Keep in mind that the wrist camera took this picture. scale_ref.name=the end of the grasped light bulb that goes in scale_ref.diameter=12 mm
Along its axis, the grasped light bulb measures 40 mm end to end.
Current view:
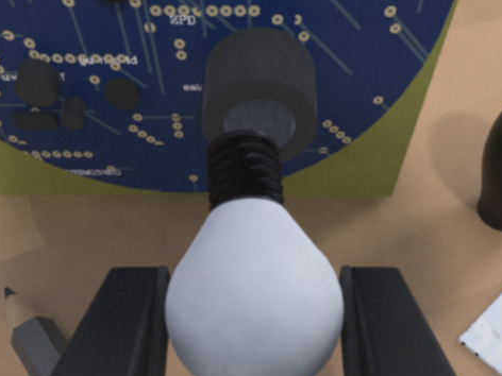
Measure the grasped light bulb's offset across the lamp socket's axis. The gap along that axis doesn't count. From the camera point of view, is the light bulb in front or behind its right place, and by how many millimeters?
In front, 7 mm

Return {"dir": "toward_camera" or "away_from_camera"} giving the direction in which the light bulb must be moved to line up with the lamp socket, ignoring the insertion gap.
{"dir": "away_from_camera"}

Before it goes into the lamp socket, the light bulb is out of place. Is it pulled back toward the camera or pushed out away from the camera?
Pulled back

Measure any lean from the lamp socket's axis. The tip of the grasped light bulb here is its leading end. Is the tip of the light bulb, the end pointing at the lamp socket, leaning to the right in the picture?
No

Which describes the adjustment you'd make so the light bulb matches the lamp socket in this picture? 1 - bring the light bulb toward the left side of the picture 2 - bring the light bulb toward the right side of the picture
2

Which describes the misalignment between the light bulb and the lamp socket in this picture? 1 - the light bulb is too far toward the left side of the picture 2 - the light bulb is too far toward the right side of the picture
1

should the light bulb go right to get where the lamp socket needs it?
yes

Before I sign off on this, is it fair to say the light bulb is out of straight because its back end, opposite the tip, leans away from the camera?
Yes

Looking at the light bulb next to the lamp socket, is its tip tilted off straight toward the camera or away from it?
Its tip is tilted off toward the camera.

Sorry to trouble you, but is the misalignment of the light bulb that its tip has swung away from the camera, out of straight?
No
